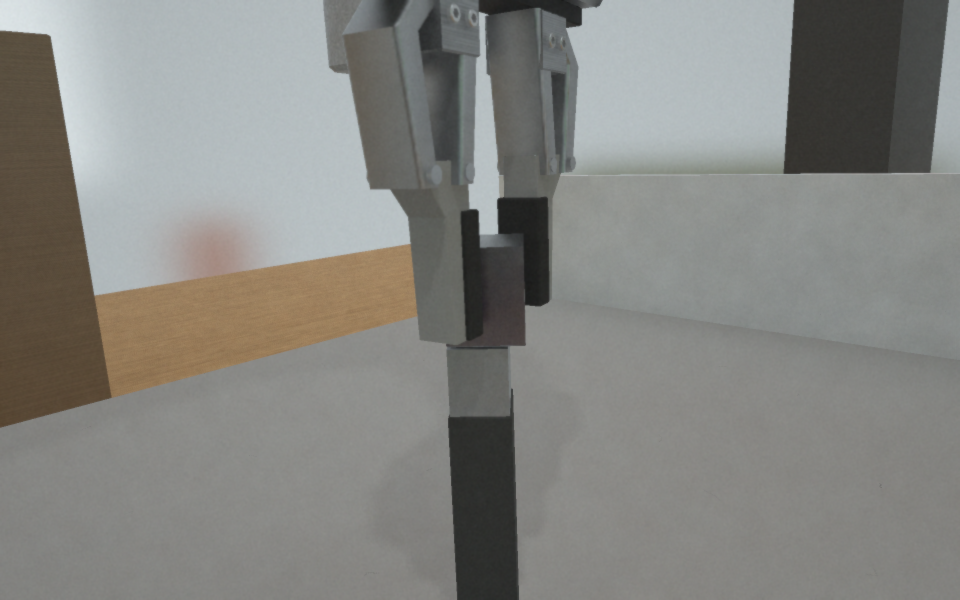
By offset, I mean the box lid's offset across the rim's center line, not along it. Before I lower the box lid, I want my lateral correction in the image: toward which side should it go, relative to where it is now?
The left.

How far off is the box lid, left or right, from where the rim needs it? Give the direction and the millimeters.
2.8 mm right
